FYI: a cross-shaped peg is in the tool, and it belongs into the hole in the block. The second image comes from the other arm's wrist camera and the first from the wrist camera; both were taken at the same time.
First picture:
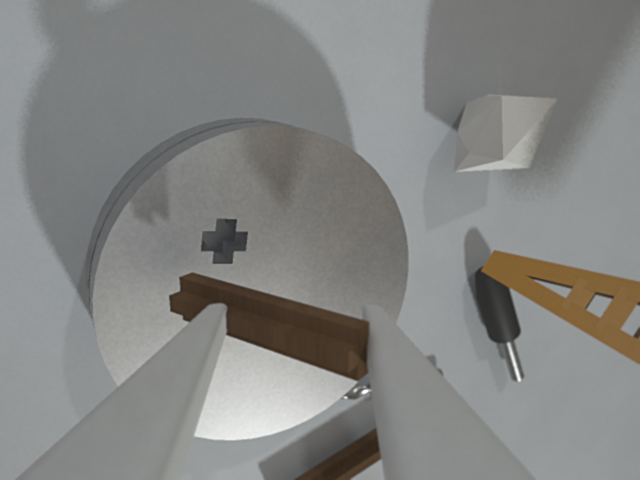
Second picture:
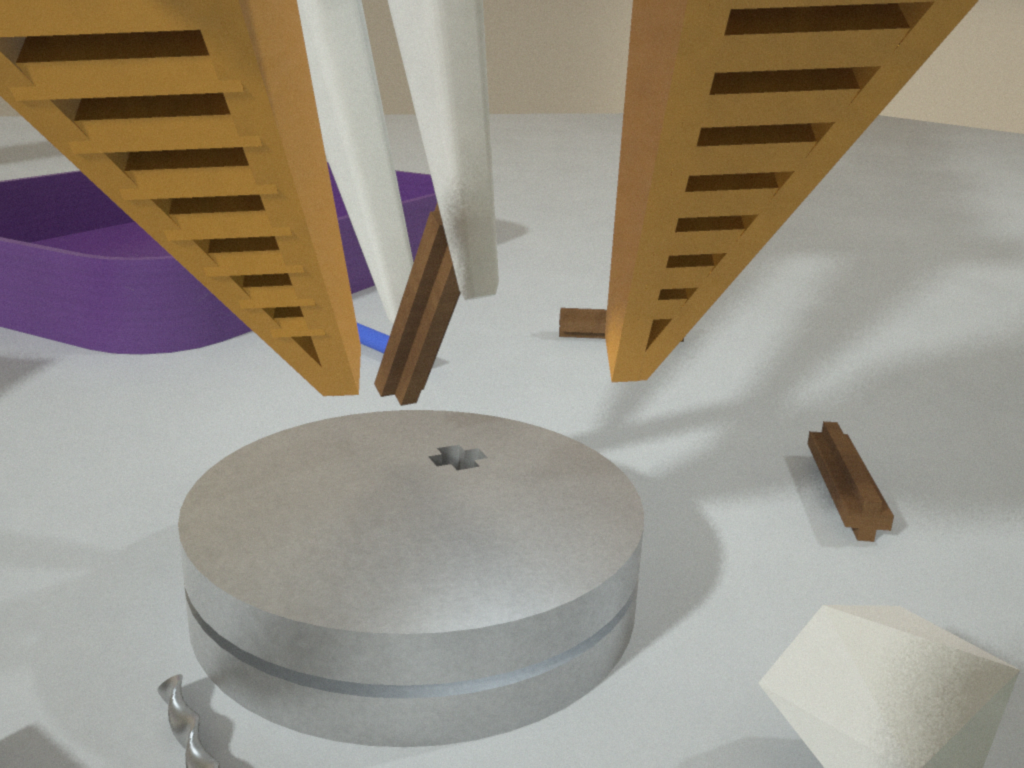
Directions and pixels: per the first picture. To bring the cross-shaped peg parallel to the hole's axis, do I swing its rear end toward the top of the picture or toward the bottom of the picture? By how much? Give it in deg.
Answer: down, 1°

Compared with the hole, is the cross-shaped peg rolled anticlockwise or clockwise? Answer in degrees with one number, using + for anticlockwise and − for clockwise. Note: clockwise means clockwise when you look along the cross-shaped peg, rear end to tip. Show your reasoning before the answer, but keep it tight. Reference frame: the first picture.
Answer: Across its tip, its midline runs from (185, 274) to (189, 317)
Matched to the hole, that would run from (188, 273) to (186, 318)
So it's rolled about 8° anticlockwise
Answer: 8

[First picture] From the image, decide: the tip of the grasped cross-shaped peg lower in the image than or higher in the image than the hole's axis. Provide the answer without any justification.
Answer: lower

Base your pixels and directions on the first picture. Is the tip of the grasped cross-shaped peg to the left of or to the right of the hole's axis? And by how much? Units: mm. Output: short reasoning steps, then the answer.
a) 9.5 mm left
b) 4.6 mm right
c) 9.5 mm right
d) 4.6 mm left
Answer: Tip at (187, 296), hole at (224, 241)
Gap along the axis ≈ 9.6 mm
Pushed straight in, it lands at (175, 276)
Its miss has a component of 51.8 px to the left
Scale that way ≈ 5.48 px/mm
Offset = 51.8 / 5.48 = 9.5 mm
Answer: a

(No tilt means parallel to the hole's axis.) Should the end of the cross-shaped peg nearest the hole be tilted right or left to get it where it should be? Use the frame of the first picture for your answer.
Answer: right
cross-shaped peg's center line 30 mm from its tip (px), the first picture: (337, 343)
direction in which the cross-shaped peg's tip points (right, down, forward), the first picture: [-0.81, -0.16, 0.56]
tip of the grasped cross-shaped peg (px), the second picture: (399, 386)
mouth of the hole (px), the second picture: (458, 457)
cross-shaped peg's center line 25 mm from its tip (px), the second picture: (441, 268)
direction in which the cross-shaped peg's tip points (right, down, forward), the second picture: [-0.32, 0.67, 0.67]
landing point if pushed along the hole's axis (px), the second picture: (399, 442)

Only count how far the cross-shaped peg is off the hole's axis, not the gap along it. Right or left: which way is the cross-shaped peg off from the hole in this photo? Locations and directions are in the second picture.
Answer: It's off to the left.

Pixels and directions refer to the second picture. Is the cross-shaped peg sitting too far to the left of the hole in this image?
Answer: Yes

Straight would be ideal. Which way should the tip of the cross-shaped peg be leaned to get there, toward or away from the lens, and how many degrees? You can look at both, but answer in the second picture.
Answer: Toward the lens, 25°
